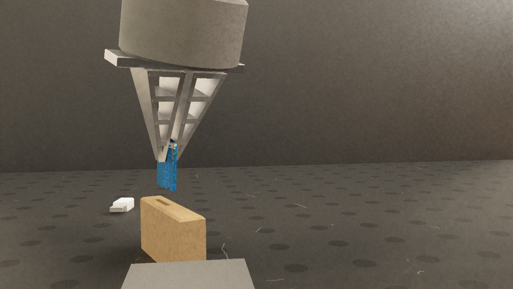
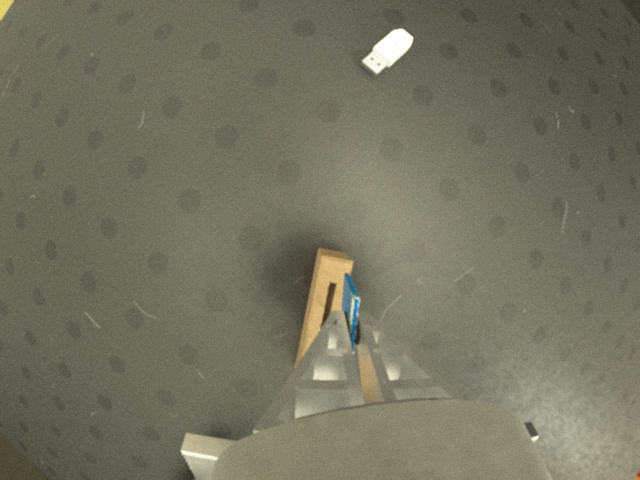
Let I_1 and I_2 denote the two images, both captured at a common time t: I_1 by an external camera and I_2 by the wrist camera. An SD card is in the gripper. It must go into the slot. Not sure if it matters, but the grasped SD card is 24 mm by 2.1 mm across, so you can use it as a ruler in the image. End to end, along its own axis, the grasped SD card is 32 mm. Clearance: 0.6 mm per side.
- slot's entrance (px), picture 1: (162, 201)
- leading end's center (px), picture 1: (166, 187)
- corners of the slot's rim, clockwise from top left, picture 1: (154, 198), (158, 198), (171, 204), (166, 205)
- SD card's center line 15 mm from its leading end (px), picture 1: (166, 166)
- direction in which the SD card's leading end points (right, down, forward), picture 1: [-0.05, 0.99, 0.16]
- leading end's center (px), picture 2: (344, 298)
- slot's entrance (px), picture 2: (327, 308)
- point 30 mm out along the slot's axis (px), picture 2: (333, 330)
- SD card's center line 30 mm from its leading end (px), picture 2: (352, 327)
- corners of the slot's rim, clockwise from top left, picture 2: (329, 282), (336, 283), (326, 332), (319, 331)
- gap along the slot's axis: 8 mm
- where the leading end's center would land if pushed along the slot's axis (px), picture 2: (342, 294)
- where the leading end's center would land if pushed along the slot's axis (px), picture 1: (166, 199)
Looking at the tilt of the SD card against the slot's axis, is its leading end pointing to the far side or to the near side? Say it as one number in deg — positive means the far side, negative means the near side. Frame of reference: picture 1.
6
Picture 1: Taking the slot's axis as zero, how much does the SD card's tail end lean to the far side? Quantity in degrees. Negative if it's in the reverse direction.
-6
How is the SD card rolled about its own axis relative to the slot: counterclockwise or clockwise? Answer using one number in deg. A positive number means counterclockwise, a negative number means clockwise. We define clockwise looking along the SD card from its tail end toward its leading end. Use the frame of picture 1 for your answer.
8
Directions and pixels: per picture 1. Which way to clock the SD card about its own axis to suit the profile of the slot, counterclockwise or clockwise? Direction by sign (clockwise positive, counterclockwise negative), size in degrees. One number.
8
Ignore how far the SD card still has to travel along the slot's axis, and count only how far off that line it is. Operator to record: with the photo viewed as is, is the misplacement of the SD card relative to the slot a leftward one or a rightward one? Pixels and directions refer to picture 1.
Rightward
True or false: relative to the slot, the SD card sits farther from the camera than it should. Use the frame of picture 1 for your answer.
True
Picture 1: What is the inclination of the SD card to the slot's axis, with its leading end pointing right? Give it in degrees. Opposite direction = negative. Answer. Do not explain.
-2
